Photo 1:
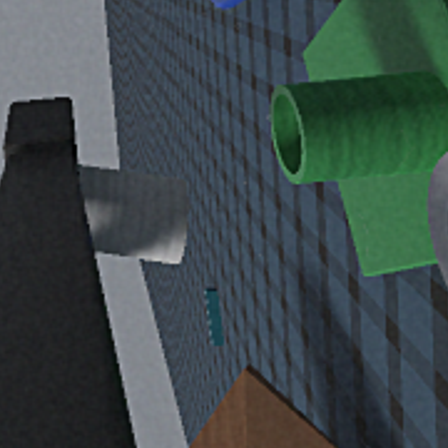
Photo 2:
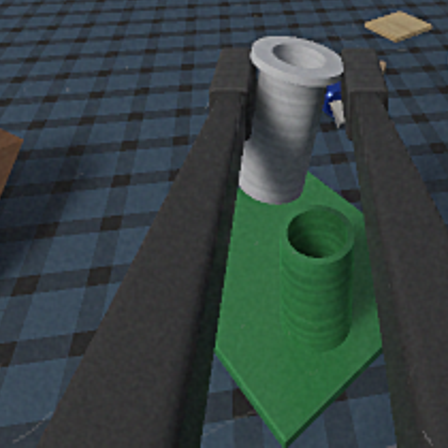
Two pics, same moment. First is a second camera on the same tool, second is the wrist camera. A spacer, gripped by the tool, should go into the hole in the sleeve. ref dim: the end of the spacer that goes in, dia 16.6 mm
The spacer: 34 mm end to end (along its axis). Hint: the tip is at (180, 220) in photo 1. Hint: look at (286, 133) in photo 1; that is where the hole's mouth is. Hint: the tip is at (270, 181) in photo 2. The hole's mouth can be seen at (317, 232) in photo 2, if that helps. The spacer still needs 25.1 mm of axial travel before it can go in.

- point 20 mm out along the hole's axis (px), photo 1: (192, 142)
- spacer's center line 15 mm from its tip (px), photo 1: (106, 210)
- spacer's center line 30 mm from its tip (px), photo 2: (295, 69)
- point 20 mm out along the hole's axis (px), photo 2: (317, 171)
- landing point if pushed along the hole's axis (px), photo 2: (271, 263)
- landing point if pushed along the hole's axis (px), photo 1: (304, 209)
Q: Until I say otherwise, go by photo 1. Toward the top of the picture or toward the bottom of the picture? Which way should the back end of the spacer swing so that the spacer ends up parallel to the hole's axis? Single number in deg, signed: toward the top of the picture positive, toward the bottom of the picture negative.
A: -13.1
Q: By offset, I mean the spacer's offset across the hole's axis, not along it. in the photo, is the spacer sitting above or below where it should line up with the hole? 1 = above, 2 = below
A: 2
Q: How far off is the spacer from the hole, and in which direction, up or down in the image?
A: 15.5 mm down
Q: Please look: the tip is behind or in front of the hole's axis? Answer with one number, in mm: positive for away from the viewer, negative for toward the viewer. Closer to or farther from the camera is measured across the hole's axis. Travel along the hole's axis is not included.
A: -2.6
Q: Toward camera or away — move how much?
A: 2.6 mm away from the camera.
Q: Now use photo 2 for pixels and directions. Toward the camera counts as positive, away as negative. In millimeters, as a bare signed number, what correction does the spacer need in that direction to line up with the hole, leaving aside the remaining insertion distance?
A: -9.9
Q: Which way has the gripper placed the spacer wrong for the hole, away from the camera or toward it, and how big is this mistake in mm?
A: Toward the camera, 9.9 mm.
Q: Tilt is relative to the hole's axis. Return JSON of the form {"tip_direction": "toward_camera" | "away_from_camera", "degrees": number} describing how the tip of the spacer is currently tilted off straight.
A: {"tip_direction": "toward_camera", "degrees": 5.1}
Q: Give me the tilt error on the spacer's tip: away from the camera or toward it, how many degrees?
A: Toward the camera, 5.1°
